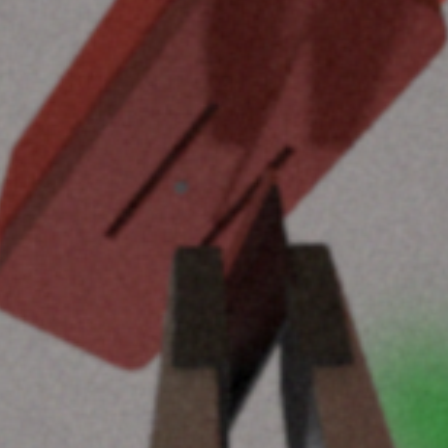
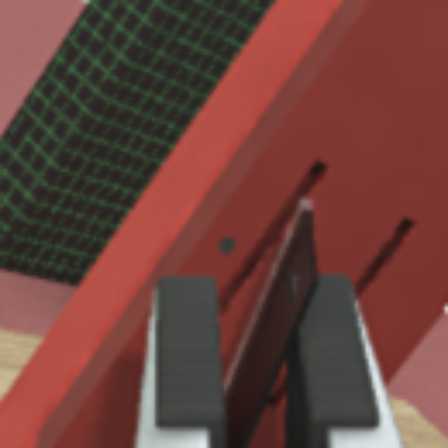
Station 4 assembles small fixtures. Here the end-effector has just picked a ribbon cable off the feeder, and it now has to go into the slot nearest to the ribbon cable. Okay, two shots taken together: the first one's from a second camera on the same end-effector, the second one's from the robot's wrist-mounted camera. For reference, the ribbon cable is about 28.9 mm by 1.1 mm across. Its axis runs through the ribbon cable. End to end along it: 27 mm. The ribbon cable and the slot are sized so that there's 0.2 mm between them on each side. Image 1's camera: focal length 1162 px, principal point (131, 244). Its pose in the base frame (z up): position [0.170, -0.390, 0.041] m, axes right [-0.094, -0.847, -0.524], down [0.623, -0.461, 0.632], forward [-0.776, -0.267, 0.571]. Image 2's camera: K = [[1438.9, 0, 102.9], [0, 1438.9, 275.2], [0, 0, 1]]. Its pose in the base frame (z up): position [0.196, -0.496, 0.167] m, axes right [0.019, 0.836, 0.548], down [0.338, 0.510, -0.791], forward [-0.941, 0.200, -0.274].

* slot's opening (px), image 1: (232, 214)
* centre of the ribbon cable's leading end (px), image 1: (233, 247)
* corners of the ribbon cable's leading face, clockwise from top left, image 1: (267, 167), (275, 169), (202, 318), (195, 317)
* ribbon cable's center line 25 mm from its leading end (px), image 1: (251, 371)
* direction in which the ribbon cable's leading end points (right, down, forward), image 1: [-0.02, -0.63, 0.78]
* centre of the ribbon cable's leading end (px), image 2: (259, 310)
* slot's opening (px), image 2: (252, 261)
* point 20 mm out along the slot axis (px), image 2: (270, 319)
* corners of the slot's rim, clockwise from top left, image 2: (318, 160), (328, 167), (190, 357), (180, 351)
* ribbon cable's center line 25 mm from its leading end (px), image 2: (260, 400)
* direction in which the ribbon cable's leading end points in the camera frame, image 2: [0.10, -0.33, 0.94]
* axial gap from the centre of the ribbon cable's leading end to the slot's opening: 10.8 mm
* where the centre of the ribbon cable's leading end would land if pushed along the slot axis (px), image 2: (250, 280)
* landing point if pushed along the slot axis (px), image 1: (233, 201)
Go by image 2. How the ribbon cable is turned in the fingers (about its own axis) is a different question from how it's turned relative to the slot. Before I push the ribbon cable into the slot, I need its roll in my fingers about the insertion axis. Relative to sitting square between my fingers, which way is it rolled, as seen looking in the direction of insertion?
Clockwise
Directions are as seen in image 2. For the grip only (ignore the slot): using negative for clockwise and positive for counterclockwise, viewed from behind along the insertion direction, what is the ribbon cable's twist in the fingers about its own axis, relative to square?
-21°
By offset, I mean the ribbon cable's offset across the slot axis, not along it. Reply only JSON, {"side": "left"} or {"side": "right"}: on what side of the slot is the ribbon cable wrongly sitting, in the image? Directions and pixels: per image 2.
{"side": "left"}
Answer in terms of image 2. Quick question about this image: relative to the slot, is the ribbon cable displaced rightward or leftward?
It's displaced leftward.
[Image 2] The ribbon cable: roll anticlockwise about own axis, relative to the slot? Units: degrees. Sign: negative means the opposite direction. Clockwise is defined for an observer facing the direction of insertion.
+14
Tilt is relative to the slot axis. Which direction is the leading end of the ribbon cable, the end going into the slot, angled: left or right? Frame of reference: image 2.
right
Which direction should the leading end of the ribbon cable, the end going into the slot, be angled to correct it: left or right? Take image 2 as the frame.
left
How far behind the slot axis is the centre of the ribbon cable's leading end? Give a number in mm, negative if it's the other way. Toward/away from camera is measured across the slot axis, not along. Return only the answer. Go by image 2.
+2.3
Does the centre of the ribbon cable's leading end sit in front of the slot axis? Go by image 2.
no
